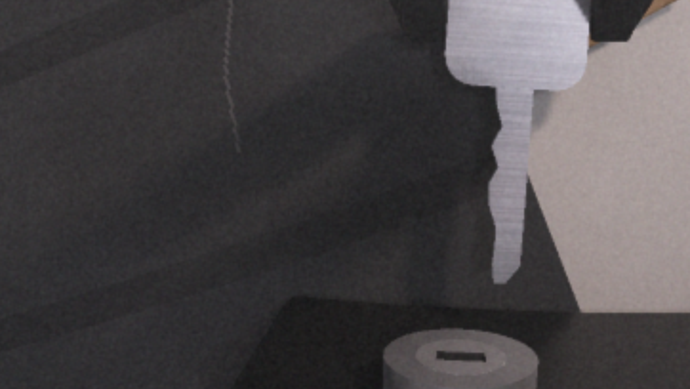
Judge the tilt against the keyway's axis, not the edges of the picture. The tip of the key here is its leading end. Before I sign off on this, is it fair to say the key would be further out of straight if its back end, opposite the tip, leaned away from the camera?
Yes

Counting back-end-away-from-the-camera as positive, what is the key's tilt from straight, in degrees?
2 degrees

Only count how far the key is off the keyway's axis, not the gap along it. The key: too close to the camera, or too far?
Too far

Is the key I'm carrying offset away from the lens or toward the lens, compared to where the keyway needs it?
It's offset away from the lens.

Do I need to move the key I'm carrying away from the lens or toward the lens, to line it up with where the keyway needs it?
I need to move it toward the lens.

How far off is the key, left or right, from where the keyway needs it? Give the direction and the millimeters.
4.9 mm right
